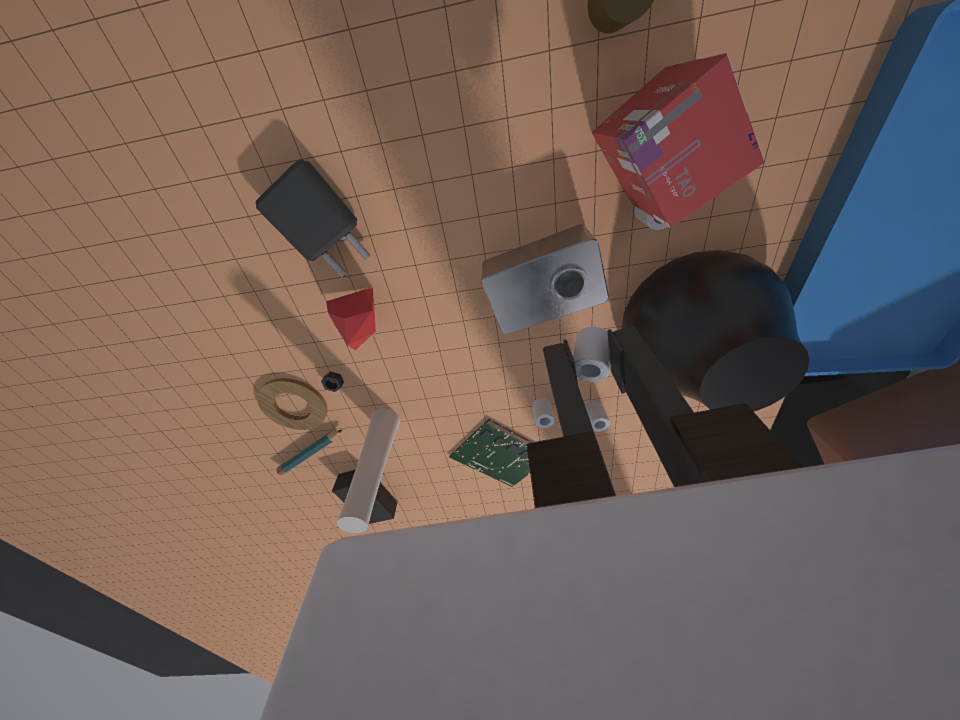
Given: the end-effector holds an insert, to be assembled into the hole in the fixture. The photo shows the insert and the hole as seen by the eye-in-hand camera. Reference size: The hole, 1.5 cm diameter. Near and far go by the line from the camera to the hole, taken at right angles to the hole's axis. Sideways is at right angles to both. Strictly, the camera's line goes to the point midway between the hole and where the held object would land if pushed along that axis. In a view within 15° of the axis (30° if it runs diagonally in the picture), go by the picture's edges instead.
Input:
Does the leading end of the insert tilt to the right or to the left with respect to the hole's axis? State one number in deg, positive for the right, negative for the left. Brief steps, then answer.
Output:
Leading end at [593, 338]
10 mm back along its center line: [591, 356]
If it were straight, that would be at [599, 352]
The difference has a component of 9.4 px to the left
At about 2.56 px/mm, that's 9.4 / 2.56 = 3.7 mm
Its rear end leans asin(3.7 / 10) = 22° that way, so its leading end points to the right
Answer: 22
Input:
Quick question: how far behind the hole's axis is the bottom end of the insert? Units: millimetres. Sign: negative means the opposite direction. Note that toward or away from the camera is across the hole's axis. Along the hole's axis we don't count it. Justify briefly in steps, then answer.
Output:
Leading end at [593, 338], hole at [569, 285]
Gap along the axis ≈ 46.3 mm
Pushed straight in, it lands at [571, 293]
Its miss has a component of 7.4 px away from the viewer
Scale that way ≈ 1.67 px/mm
Offset = 7.4 / 1.67 = 4.4 mm
Answer: 4.4
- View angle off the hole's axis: 27°
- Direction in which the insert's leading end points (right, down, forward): [0.28, -0.75, 0.60]
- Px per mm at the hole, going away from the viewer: 1.7
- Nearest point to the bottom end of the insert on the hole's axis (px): [592, 330]
